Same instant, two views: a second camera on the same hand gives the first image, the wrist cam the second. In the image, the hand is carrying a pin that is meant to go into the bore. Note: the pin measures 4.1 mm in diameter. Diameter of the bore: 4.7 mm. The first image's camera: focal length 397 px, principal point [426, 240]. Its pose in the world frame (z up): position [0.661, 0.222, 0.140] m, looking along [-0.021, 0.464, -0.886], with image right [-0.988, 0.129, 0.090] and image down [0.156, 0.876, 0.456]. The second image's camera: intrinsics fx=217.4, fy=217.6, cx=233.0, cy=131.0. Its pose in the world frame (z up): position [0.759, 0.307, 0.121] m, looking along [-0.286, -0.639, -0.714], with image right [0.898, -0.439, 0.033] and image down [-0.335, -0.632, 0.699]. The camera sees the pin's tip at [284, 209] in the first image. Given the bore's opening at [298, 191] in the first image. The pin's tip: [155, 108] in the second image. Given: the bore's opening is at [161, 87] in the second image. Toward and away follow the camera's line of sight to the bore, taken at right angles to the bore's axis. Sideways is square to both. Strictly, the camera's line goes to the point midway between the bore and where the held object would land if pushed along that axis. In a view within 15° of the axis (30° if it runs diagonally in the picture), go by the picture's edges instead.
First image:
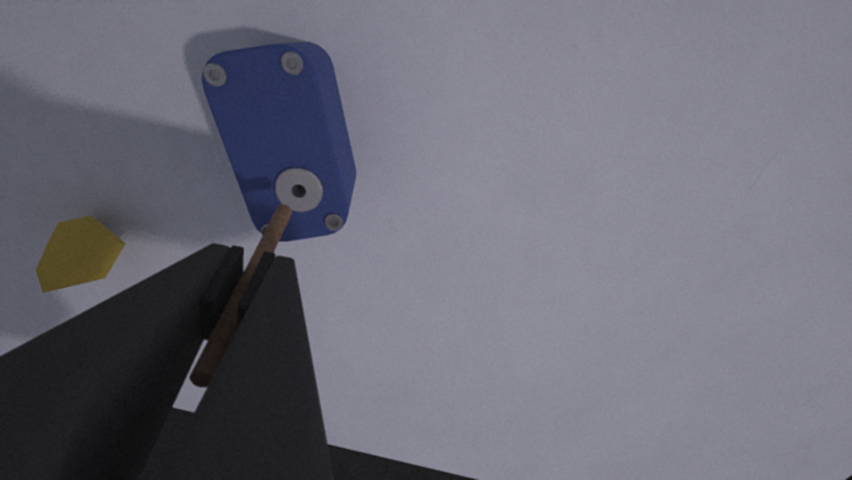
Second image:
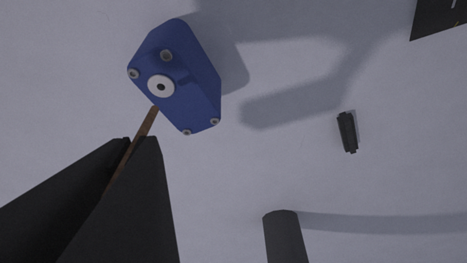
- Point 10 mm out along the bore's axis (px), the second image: [157, 97]
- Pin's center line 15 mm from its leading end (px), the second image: [146, 124]
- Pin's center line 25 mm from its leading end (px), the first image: [257, 266]
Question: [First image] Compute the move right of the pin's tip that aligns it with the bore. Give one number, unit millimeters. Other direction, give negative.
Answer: 1
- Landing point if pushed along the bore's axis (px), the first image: [297, 188]
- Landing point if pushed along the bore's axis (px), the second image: [162, 88]
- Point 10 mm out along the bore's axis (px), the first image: [292, 202]
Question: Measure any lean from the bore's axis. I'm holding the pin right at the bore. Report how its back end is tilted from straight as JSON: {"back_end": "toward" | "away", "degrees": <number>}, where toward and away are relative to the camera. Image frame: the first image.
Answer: {"back_end": "away", "degrees": 9}
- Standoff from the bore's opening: 18 mm
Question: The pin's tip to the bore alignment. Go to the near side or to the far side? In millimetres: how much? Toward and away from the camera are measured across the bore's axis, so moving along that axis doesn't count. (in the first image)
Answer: 1 mm to the far side
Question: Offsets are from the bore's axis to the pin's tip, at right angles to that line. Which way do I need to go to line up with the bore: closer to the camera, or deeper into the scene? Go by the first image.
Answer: Deeper into the scene.
